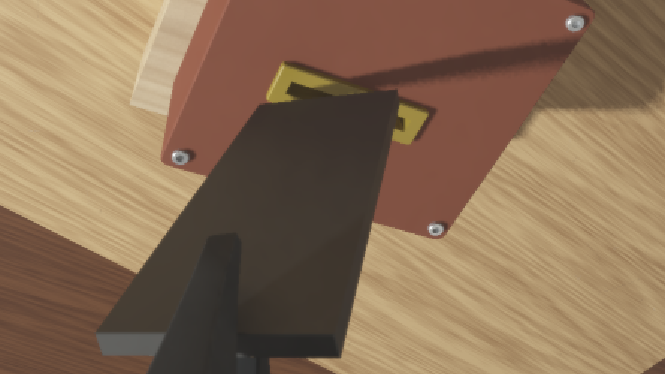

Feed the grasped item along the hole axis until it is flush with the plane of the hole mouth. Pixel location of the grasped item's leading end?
(323, 81)
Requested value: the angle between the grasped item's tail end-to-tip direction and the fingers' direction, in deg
25.8 degrees
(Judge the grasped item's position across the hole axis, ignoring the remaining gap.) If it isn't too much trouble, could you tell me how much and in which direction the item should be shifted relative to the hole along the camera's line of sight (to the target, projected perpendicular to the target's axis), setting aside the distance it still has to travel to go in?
10.9 mm away from the camera
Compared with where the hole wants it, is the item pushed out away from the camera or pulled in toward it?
Pulled in
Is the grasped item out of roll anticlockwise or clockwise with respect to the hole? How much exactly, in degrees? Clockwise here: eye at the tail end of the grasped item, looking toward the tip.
Anticlockwise, 37.4 degrees
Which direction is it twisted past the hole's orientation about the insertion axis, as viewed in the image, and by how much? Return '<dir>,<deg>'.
counterclockwise,37.4
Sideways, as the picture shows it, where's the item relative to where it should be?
Too far left
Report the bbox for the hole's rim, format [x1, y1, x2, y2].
[285, 81, 411, 131]
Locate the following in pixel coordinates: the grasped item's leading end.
(327, 103)
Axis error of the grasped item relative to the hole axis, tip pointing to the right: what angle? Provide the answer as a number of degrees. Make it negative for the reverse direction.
16.0
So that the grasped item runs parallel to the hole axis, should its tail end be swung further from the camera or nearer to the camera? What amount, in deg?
Further, 14.2 degrees
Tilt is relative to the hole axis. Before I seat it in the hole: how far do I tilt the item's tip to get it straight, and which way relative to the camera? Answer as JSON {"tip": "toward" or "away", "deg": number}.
{"tip": "toward", "deg": 14.2}
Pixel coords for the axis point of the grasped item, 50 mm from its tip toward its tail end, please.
(275, 211)
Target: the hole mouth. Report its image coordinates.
(349, 107)
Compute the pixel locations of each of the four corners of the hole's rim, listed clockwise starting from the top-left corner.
(291, 81), (411, 120), (404, 131), (285, 93)
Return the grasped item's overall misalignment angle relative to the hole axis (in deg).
21.3 degrees
